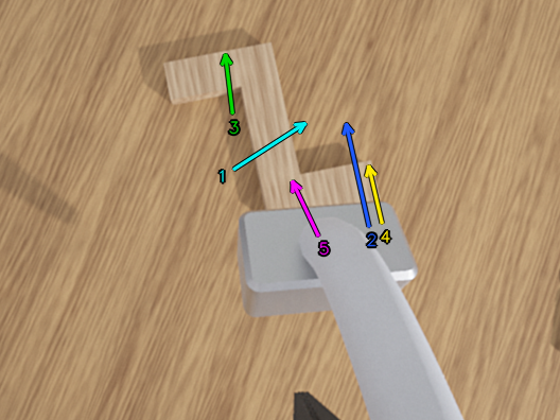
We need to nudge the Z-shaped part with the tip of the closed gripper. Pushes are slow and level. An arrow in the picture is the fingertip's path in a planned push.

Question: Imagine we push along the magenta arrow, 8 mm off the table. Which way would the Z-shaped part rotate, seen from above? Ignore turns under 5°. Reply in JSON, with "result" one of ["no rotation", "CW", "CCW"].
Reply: {"result": "no rotation"}
